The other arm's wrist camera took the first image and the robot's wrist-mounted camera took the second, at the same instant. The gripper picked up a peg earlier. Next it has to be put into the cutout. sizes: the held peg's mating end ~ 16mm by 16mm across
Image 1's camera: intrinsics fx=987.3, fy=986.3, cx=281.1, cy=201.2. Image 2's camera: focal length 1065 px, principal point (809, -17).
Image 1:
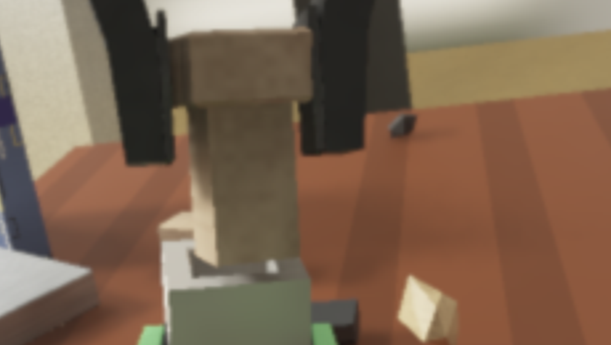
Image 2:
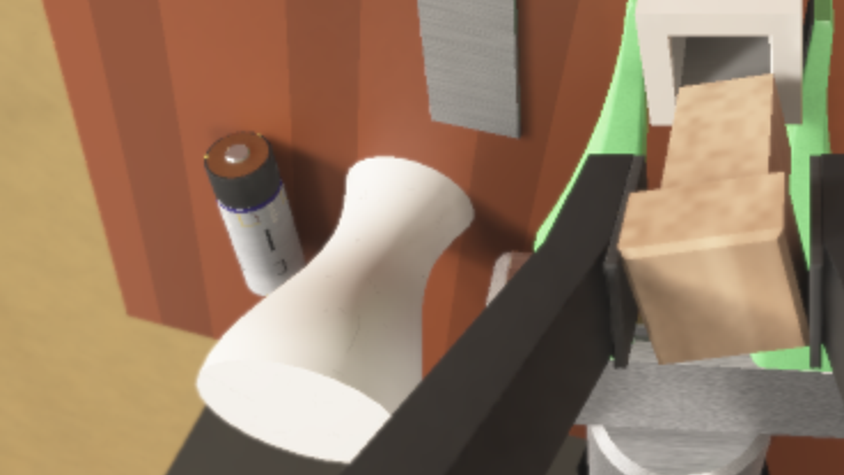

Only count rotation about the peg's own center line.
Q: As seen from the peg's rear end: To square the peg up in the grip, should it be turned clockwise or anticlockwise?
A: clockwise

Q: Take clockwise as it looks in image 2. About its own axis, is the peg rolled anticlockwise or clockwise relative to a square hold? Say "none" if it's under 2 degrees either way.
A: anticlockwise

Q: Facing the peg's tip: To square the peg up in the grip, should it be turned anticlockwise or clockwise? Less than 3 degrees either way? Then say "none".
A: anticlockwise

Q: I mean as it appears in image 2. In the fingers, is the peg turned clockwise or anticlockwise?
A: anticlockwise

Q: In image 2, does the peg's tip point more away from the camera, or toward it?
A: away
